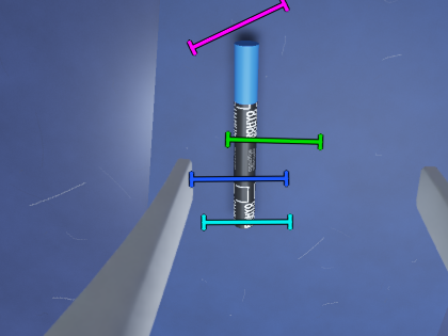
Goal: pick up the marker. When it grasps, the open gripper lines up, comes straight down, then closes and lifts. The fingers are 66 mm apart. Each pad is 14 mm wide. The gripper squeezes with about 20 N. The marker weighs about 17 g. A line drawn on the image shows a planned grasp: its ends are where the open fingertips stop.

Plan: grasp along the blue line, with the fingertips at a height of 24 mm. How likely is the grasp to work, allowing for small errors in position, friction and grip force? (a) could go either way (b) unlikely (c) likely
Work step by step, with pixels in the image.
Open fingertips: [191, 179] and [286, 178]
Way in: clear.
Between the pads: nothing. They close 8 mm short of it.
Answer: b
